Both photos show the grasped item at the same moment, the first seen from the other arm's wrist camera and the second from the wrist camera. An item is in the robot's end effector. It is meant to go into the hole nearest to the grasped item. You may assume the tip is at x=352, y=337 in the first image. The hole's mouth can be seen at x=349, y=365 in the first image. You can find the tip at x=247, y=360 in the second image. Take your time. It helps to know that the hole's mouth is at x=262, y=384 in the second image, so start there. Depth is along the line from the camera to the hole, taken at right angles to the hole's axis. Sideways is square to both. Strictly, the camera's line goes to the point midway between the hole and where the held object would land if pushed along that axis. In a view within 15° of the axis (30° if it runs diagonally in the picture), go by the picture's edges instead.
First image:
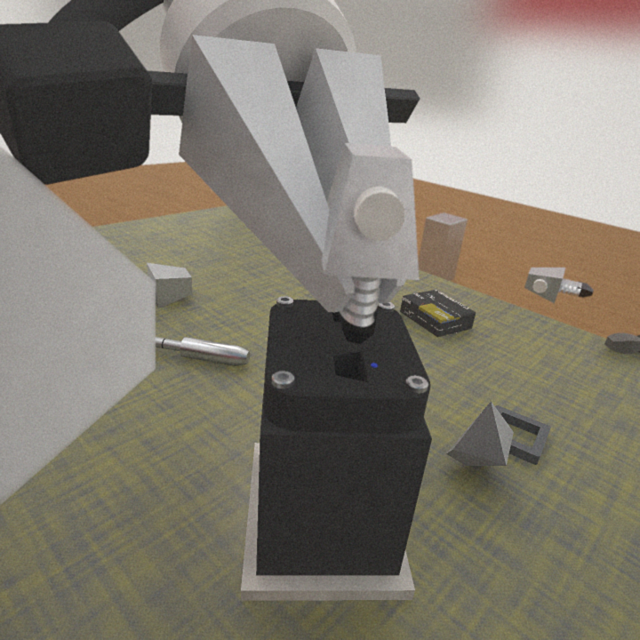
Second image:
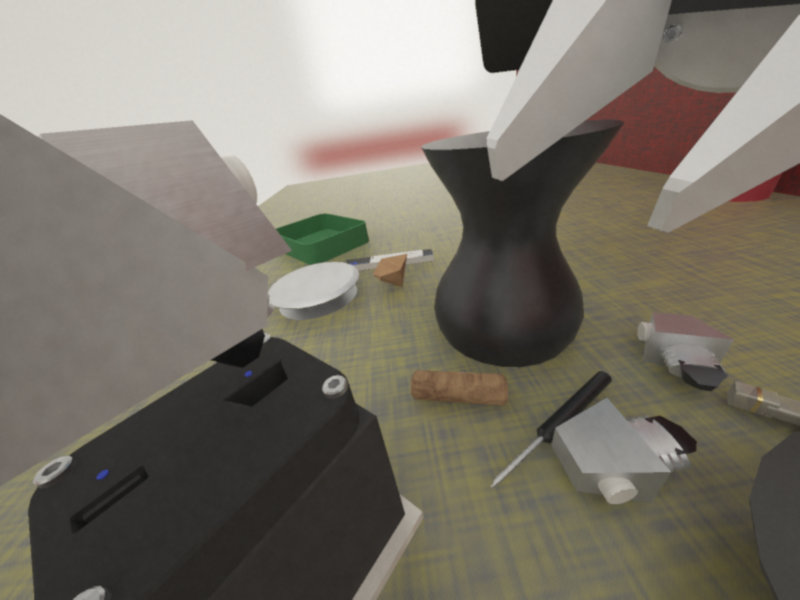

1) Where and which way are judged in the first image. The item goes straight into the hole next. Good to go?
Yes. It's lined up and straight, so guide it straight in.

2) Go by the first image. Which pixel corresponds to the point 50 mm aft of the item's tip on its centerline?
x=373, y=167

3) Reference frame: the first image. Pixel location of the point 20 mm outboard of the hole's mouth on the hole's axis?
x=356, y=307

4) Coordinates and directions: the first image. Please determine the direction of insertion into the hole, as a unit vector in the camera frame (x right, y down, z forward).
[-0.08, 0.88, 0.46]

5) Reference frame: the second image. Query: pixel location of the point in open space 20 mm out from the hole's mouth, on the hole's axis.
x=230, y=330

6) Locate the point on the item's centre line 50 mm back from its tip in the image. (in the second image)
x=132, y=156

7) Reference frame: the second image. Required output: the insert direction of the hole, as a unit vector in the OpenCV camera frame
[0.13, 0.84, 0.52]

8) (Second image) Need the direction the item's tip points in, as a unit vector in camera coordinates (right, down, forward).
[0.13, 0.84, 0.52]

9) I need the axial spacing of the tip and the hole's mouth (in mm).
10 mm

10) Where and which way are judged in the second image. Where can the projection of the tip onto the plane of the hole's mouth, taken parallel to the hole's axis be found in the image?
x=261, y=384

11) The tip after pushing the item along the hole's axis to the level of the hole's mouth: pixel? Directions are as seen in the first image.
x=349, y=364

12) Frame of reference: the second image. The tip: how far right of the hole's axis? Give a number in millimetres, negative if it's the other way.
0
